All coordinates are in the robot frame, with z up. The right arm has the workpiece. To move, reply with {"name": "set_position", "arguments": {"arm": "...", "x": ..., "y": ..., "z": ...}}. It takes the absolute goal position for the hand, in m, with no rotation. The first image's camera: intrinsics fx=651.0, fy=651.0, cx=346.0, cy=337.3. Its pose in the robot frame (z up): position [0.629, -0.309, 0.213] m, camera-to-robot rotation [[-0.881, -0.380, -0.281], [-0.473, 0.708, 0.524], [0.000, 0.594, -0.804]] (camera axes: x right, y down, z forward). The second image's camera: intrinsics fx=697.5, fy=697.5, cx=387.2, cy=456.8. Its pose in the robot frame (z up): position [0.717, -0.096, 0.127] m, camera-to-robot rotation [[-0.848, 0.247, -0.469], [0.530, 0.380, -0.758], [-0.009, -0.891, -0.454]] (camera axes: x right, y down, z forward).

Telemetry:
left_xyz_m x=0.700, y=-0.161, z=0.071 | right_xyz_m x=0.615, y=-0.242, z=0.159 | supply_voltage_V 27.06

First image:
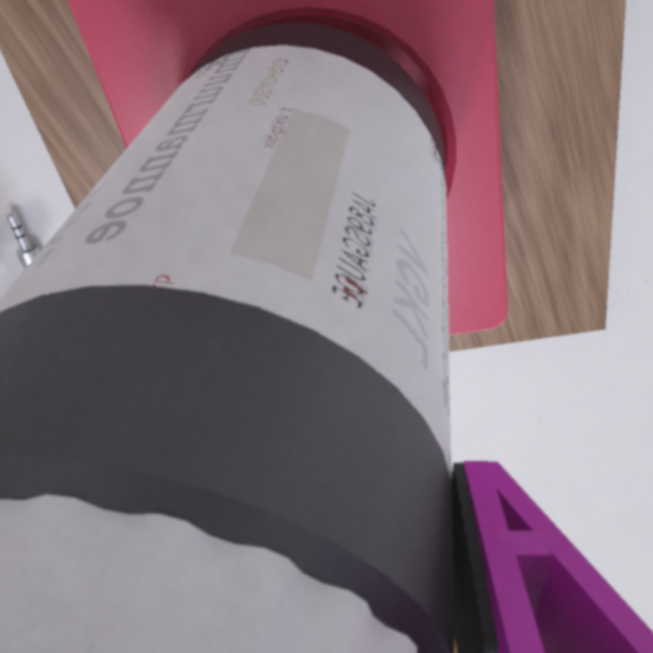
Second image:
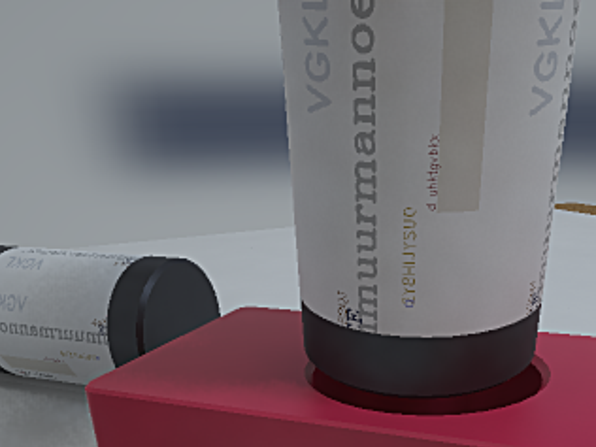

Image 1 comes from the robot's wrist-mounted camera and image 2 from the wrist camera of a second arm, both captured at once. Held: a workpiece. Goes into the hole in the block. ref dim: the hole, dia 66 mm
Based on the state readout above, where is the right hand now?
x=0.615, y=-0.242, z=0.159

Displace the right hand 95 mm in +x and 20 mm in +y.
{"name": "set_position", "arguments": {"arm": "right", "x": 0.710, "y": -0.222, "z": 0.159}}

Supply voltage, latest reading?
27.06 V
